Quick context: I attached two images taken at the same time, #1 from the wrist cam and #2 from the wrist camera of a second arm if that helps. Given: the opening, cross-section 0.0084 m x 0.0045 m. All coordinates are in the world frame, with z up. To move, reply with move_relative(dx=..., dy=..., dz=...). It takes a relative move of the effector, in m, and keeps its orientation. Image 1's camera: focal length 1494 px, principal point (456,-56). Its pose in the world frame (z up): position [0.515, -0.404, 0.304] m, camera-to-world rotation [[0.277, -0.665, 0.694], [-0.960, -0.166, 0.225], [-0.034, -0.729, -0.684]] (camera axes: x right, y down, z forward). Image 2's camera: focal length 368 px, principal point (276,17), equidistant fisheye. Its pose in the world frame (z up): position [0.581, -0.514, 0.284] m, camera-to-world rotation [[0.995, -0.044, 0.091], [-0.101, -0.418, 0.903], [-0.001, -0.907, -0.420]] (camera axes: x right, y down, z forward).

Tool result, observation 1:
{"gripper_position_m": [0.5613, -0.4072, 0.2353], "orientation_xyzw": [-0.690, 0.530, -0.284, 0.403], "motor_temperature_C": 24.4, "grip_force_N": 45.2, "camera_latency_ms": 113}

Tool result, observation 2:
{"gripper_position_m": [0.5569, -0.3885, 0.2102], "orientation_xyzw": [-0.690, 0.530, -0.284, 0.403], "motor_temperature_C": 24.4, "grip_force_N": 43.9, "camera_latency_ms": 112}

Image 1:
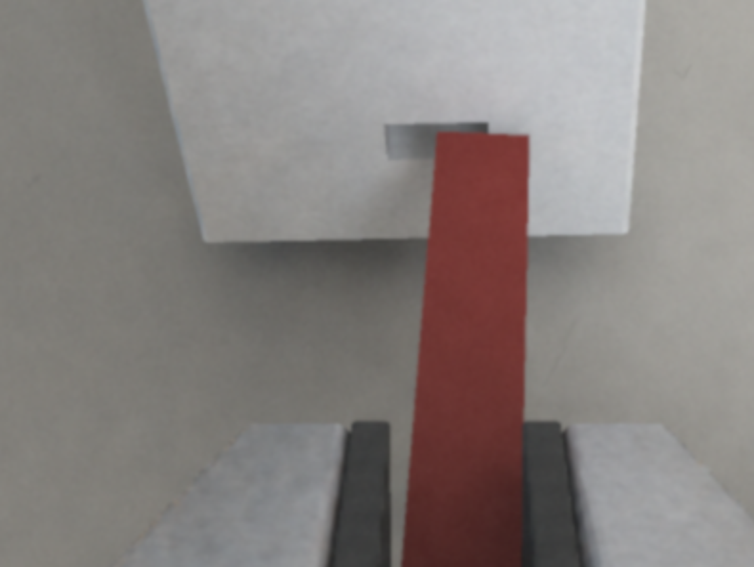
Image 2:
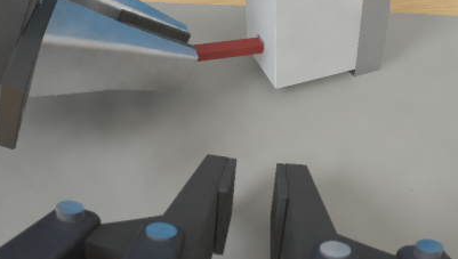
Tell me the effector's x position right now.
0.5569
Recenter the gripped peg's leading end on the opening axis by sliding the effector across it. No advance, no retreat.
move_relative(dx=-0.0010, dy=0.0036, dz=-0.0008)
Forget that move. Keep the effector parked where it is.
move_relative(dx=0.0000, dy=0.0000, dz=0.0000)
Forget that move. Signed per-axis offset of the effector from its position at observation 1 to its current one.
[-0.0044, 0.0187, -0.0251]
